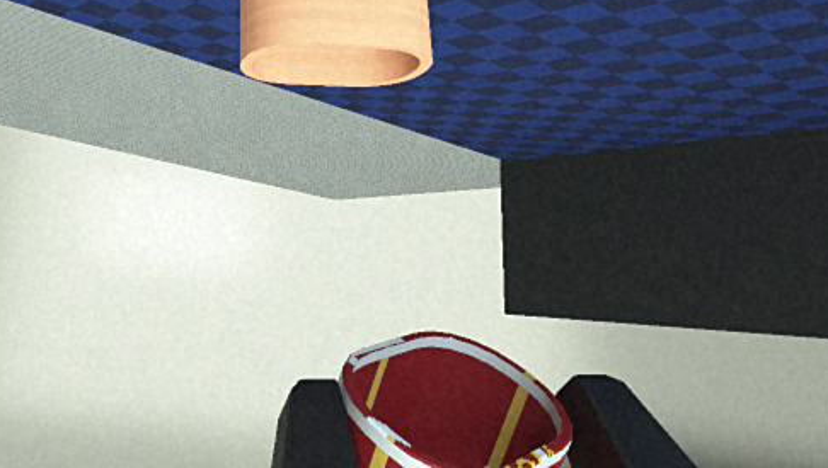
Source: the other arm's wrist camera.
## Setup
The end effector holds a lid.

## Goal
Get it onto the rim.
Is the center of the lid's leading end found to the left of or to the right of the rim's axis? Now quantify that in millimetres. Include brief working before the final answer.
Leading end at (458, 393), rim at (334, 66)
Gap along the axis ≈ 42.0 mm
Pushed straight on, it lands at (429, 61)
Its miss has a component of 94.5 px right
Scale that way ≈ 7.32 px/mm
Offset = 94.5 / 7.32 = 12.9 mm
Answer: Right, 12.9 mm

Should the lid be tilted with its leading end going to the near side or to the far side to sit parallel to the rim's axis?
Far side

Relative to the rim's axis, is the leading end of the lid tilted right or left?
Right

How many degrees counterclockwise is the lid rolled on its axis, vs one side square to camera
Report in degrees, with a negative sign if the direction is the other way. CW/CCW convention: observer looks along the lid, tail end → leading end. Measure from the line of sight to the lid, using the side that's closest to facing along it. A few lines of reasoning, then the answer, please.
Across its leading end, its midline runs from (389, 338) to (541, 460)
Square to the camera, that would run from (372, 349) to (553, 442)
So it's rolled about 25° counterclockwise
Answer: 25

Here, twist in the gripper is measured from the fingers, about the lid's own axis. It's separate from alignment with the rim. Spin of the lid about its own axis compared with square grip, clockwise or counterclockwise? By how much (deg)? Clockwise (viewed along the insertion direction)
Clockwise, 29 degrees

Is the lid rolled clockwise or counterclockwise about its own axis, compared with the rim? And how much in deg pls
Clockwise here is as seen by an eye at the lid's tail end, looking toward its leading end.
Clockwise, 34 degrees
